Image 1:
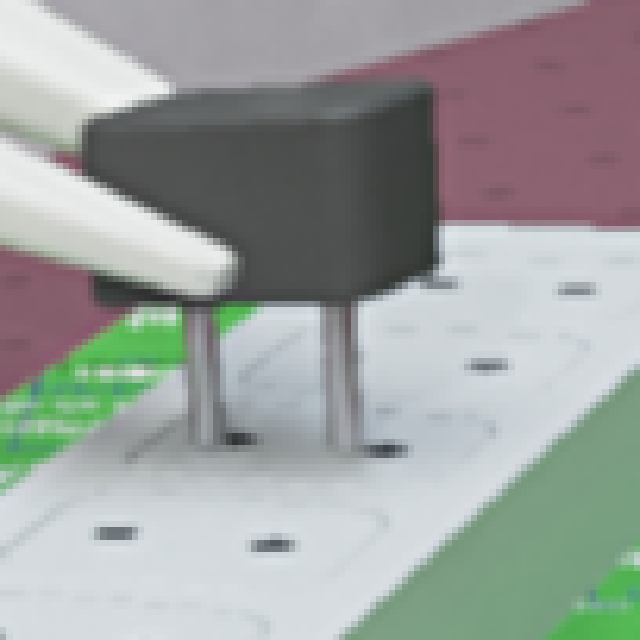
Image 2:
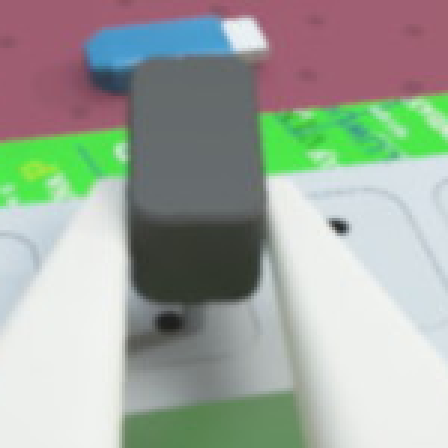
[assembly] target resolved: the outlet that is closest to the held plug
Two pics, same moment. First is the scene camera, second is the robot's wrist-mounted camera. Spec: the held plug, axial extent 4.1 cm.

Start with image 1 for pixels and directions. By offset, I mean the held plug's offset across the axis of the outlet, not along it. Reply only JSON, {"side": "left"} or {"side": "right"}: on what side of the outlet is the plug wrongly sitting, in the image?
{"side": "left"}

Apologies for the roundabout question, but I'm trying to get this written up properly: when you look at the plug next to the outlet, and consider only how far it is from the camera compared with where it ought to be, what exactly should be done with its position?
Move it farther from the camera

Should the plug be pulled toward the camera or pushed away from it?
pushed

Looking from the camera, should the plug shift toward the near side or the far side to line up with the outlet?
Far side

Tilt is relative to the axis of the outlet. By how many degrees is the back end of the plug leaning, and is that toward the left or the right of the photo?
5°, toward the left.

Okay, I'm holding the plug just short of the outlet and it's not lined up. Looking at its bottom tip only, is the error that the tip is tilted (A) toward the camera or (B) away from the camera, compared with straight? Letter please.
A

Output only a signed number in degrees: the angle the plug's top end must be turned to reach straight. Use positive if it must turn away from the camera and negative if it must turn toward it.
-4

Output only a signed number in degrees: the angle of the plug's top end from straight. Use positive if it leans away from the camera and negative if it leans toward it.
4
